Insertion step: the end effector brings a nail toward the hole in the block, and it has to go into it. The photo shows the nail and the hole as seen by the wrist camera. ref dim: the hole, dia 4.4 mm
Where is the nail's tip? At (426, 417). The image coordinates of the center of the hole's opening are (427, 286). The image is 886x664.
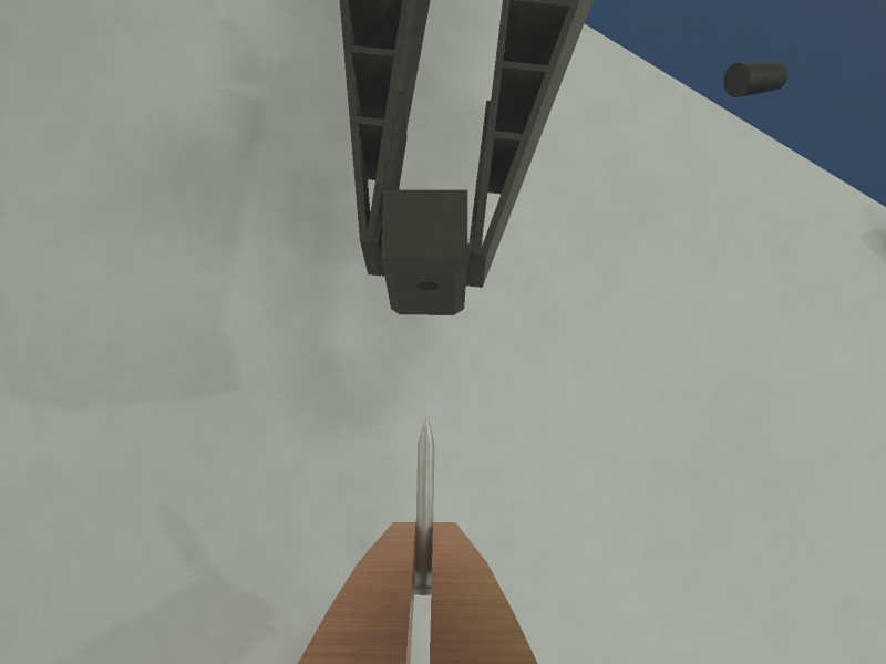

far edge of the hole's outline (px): (427, 290)
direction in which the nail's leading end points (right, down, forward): [0.02, -1.00, 0.09]
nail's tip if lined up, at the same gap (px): (425, 412)
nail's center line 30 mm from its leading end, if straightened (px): (424, 588)
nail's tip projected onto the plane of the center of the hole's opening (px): (428, 295)
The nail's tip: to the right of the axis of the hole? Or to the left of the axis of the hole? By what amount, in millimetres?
right, 0.2 mm
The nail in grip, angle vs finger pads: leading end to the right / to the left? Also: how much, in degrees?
right, 1°
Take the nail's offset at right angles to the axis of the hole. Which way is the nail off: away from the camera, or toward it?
away
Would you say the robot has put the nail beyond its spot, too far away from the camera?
Yes
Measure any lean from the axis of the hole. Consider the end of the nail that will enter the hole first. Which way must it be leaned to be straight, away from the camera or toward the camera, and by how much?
Away from the camera, 13°
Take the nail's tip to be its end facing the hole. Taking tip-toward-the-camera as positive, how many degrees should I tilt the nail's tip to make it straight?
-13 degrees
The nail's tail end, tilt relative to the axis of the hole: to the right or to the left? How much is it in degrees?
0°
